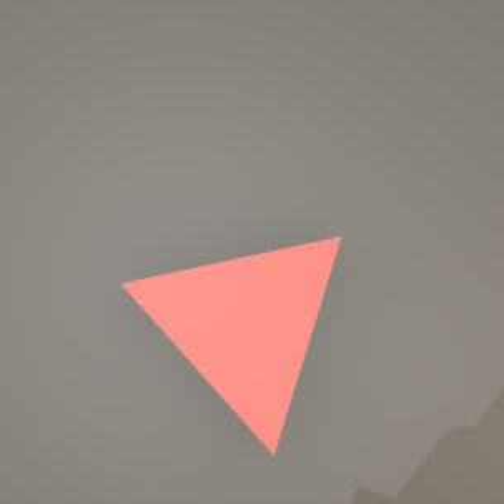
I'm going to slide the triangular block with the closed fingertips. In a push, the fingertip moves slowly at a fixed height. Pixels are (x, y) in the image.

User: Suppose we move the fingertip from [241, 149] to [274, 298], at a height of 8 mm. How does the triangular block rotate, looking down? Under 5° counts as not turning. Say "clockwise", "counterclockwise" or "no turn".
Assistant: clockwise

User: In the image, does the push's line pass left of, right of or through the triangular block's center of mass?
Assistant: Right of it

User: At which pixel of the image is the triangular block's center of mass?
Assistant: [244, 324]
